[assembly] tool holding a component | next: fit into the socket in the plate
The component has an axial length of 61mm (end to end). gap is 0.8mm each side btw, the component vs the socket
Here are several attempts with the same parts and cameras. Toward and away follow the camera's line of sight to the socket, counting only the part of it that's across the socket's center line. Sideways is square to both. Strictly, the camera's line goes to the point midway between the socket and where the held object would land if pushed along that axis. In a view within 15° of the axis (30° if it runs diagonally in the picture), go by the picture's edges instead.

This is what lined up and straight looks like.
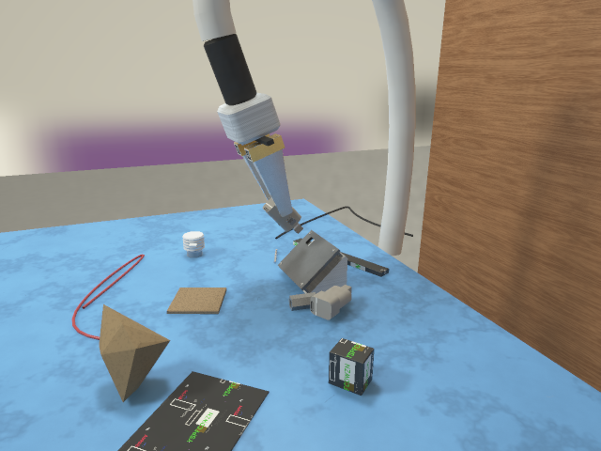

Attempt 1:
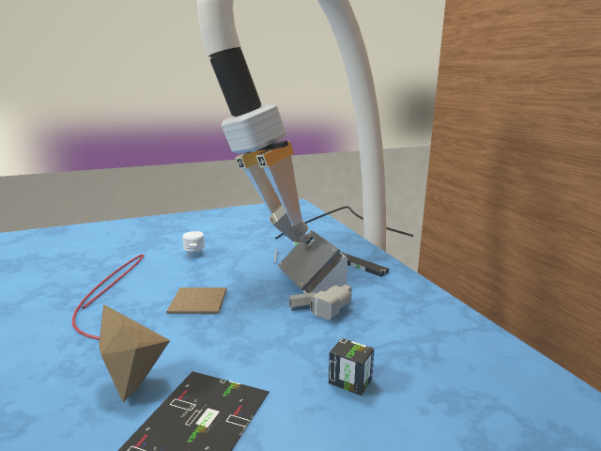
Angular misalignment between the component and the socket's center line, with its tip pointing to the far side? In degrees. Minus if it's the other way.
0

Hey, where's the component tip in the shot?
(306, 239)
